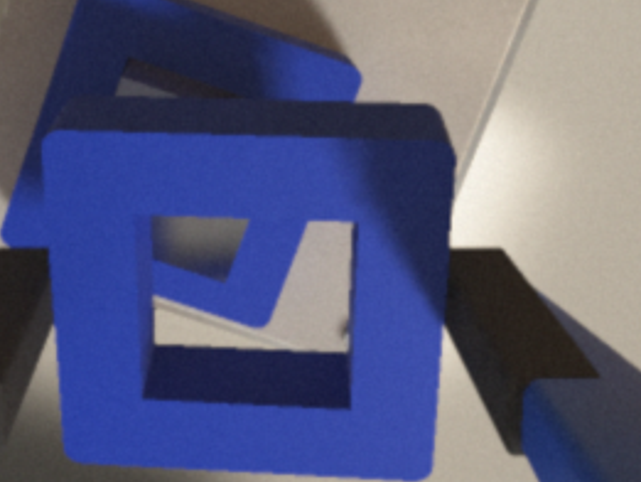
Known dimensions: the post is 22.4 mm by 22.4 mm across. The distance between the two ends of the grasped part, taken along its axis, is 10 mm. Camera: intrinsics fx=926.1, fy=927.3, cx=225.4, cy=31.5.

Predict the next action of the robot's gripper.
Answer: Swing the grasped part's back end 4° right and 10° toward the camera, pivoting on its leading end. Roll it 20° clockwise, as seen from its back end. Shift the grasped part 10.0 mm left and 4.8 mm toward the camera. Then push it straight on.

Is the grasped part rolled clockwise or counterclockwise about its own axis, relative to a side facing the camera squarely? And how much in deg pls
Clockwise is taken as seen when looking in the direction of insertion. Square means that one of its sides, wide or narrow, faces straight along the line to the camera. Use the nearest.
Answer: 5° counterclockwise

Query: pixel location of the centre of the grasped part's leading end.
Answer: (250, 264)

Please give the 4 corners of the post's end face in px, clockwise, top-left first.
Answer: (121, 76), (282, 132), (225, 283), (68, 230)

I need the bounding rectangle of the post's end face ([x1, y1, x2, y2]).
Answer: [68, 76, 282, 283]

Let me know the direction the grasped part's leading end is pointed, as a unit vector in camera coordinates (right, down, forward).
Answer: [0.08, -0.31, 0.95]

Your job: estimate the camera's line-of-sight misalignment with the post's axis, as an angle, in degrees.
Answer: 18

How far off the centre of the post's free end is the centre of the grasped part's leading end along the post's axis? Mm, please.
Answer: 14.9 mm

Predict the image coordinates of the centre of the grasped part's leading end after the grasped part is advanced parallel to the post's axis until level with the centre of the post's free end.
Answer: (247, 219)

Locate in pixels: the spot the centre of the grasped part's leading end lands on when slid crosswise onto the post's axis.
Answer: (167, 221)

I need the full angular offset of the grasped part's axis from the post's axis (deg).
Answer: 10
